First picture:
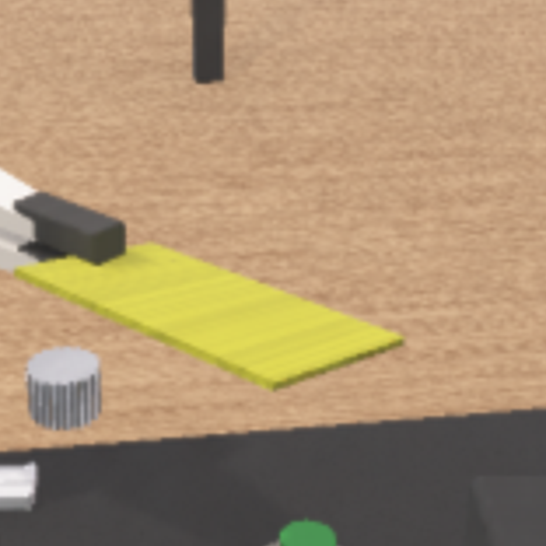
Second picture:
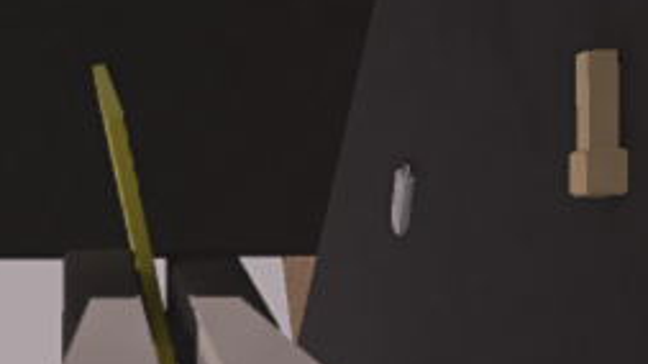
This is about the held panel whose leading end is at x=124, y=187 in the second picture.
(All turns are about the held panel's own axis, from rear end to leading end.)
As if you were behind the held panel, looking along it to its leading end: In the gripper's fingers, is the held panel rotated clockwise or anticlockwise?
Anticlockwise

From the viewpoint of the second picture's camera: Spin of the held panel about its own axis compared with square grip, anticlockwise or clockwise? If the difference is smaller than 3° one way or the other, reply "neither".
Anticlockwise
